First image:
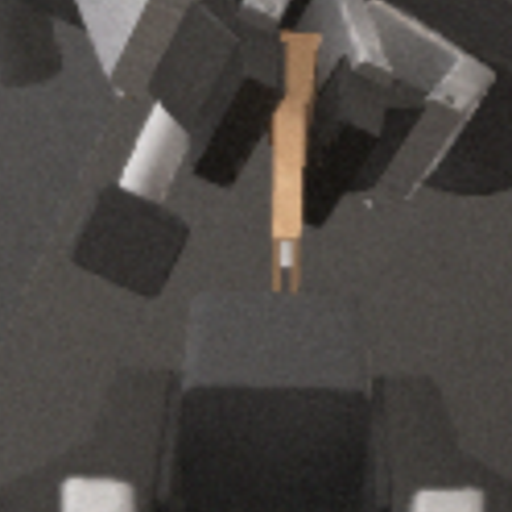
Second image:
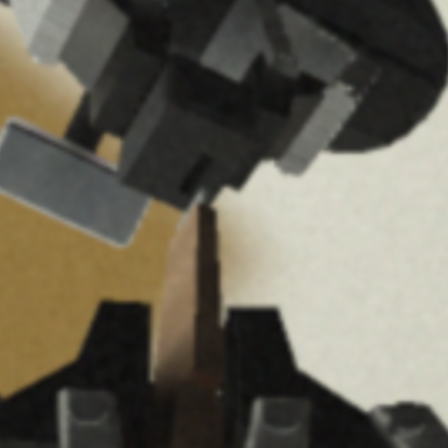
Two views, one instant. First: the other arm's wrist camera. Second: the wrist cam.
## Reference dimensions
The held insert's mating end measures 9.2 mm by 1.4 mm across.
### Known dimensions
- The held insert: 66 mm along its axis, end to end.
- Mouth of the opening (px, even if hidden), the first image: [304, 351]
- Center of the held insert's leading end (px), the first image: [285, 291]
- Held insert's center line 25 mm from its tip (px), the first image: [287, 189]
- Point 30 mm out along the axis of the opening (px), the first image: [304, 208]
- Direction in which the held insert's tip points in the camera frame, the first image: [-0.04, 0.47, -0.88]
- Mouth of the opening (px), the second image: [195, 174]
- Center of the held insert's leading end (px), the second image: [193, 207]
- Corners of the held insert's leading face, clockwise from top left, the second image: [201, 188], [208, 191], [185, 226], [178, 223]
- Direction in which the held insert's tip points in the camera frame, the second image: [0.04, -0.50, 0.87]
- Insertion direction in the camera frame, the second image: [0.05, -0.51, 0.86]
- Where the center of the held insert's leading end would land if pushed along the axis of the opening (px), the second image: [196, 151]
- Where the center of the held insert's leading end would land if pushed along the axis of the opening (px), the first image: [283, 380]
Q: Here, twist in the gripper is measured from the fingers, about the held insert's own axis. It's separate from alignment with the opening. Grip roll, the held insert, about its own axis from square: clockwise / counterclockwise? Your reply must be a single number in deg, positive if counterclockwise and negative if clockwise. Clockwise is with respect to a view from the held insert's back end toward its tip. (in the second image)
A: -26
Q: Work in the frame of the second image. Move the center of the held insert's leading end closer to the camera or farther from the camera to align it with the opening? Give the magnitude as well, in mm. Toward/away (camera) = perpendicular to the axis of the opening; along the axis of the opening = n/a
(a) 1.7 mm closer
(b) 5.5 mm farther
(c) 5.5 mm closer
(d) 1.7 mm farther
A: b
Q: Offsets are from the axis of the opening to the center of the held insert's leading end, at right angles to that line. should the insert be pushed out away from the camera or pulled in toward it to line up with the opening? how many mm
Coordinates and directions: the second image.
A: pushed out away from the camera, 5.5 mm
